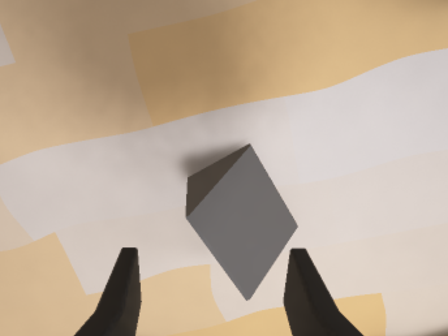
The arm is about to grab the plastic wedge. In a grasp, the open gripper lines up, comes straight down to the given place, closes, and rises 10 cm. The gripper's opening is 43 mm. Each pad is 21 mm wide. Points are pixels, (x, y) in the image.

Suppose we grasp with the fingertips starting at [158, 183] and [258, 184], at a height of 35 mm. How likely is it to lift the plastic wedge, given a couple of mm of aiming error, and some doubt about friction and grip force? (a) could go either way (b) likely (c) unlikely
c
